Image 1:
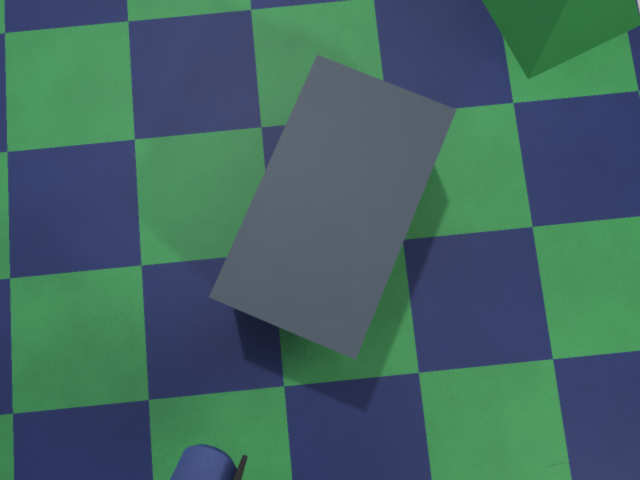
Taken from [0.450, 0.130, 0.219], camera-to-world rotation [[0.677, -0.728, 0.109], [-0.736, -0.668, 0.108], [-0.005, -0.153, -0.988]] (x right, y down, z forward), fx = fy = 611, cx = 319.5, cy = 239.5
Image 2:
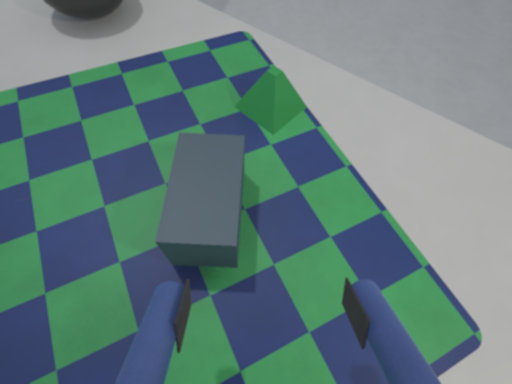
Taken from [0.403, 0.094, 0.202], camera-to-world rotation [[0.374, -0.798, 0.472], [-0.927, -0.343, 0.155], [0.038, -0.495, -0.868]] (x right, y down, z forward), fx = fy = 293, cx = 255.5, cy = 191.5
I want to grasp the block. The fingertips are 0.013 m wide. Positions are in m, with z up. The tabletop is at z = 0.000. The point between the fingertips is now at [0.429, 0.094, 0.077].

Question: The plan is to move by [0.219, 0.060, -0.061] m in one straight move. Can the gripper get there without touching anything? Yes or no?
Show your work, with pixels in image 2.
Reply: Path of the gripper's tip: [267, 291] to [285, 64]
Height above the table: 0.077 m to 0.016 m
After 0.102 m, a finger hits the block at [230, 154].
Answer: No
